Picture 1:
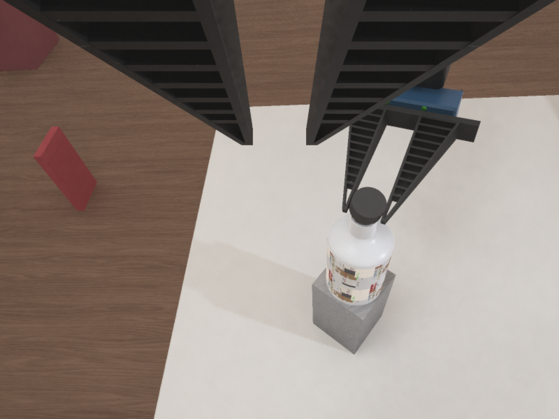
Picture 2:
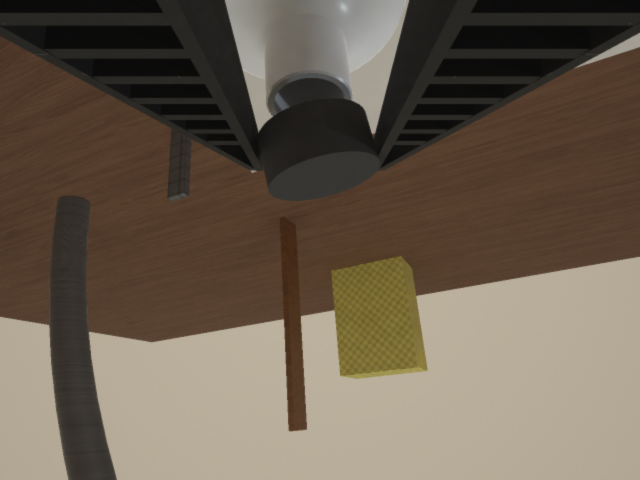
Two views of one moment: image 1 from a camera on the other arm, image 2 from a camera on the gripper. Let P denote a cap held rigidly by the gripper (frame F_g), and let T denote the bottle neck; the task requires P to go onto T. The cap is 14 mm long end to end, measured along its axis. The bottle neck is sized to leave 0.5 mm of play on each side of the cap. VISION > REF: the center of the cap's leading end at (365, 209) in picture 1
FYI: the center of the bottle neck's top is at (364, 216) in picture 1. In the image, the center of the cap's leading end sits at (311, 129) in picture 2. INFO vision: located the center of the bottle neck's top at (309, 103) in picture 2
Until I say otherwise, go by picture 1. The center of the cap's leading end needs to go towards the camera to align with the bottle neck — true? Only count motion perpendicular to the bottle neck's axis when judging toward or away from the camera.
Yes

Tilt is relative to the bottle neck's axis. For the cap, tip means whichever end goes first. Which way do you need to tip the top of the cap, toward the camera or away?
away

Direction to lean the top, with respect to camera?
Away from the camera.

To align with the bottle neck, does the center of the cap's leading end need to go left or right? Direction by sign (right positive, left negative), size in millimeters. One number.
-0.2

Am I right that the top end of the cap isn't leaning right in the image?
No

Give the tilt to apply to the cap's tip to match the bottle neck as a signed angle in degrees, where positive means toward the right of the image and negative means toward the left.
+7°
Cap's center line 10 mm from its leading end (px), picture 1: (368, 204)
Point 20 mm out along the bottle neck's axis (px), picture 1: (366, 202)
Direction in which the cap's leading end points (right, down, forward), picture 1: [0.00, 0.43, 0.90]
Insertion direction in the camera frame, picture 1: [0.08, 0.61, 0.79]
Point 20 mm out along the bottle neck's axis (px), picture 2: (314, 166)
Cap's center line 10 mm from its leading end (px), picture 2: (320, 164)
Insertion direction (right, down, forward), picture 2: [-0.07, -0.93, 0.37]
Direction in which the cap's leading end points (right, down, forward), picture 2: [-0.23, -0.95, 0.22]
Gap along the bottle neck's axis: 9.4 mm
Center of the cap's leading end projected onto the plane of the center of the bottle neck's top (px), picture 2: (309, 100)
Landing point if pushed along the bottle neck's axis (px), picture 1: (364, 215)
